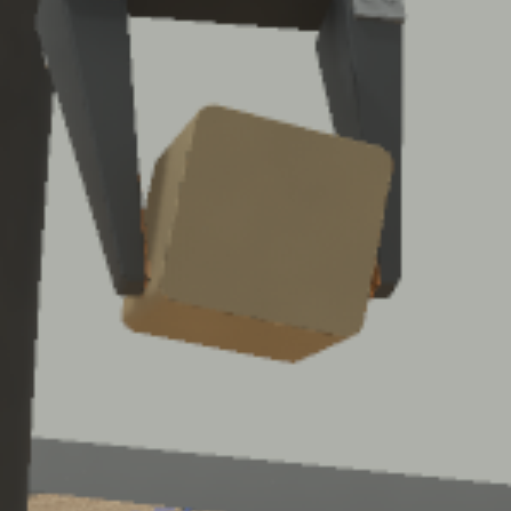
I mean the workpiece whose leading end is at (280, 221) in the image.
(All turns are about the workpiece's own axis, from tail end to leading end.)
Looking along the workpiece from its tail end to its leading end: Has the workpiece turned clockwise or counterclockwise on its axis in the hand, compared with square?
Counterclockwise
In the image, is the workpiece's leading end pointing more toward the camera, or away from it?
Toward
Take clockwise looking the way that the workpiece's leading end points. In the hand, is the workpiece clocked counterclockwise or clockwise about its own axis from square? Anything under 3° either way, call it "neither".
Counterclockwise
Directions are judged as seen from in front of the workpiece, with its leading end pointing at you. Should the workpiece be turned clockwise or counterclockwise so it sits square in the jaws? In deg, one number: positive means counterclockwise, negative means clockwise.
12
